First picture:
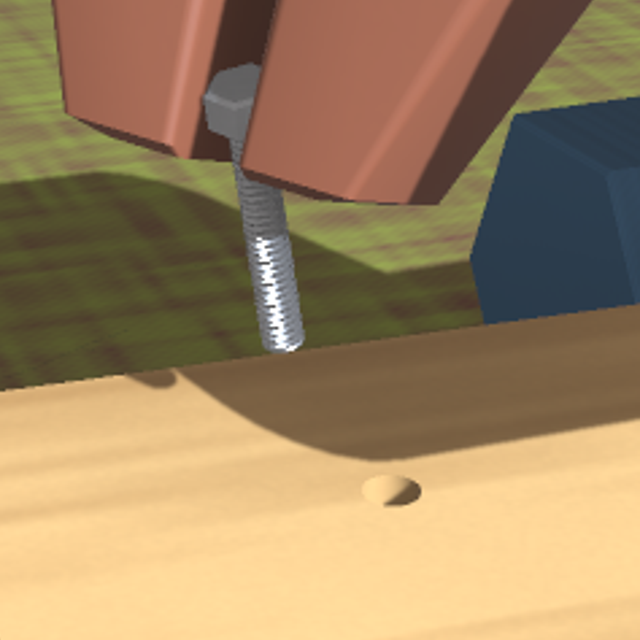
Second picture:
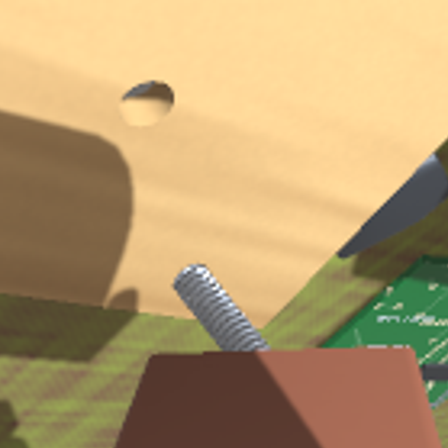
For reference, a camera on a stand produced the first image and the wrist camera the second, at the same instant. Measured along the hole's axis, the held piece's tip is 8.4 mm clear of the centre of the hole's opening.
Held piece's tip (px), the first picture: [283, 341]
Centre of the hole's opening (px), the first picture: [391, 490]
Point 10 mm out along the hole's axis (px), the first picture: [396, 361]
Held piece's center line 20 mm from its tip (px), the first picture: [244, 94]
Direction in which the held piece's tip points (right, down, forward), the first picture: [0.13, 0.81, 0.57]
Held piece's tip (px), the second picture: [188, 276]
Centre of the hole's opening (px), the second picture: [146, 104]
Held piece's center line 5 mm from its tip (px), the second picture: [227, 325]
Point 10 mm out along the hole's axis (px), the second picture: [201, 209]
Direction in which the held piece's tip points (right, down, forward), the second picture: [-0.61, -0.73, 0.31]
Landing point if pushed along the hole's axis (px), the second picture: [147, 194]
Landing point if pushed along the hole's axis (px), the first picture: [281, 447]
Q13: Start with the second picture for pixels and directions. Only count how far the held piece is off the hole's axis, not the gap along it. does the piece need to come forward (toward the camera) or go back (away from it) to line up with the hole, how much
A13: forward, 8.9 mm
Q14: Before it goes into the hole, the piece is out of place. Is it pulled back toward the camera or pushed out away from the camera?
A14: Pushed out
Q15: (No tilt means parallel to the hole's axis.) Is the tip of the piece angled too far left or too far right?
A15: Too far left
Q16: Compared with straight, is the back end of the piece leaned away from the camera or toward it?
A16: Away from the camera
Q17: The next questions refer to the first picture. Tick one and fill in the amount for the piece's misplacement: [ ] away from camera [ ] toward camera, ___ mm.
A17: Away from camera, 5.3 mm
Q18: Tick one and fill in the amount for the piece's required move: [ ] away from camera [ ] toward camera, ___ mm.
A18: Toward camera, 5.3 mm
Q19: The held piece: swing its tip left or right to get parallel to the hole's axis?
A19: Left
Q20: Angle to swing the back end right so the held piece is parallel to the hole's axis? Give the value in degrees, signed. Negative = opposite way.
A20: 8
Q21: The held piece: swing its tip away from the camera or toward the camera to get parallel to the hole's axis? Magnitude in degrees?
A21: Toward, 9°
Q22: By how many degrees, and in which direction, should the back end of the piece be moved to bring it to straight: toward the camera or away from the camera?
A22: 9°, away from the camera
